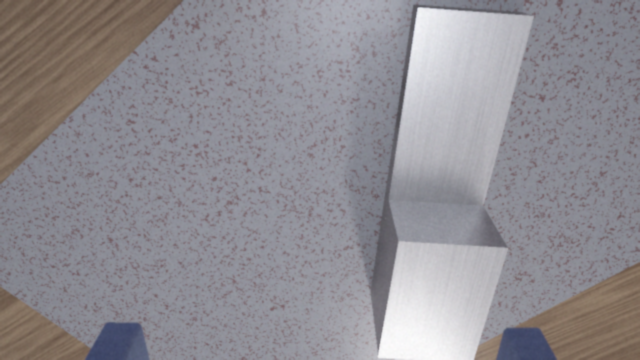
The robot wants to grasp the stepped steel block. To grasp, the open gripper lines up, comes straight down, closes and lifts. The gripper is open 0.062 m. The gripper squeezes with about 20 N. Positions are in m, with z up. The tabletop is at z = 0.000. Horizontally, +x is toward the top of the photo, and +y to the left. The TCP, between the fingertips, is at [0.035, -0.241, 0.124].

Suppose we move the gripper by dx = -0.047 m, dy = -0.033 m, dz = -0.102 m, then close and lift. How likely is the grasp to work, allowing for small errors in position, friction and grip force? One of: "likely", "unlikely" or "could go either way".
unlikely

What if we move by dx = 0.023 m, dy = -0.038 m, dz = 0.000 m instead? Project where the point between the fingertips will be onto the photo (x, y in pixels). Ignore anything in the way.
[568, 251]
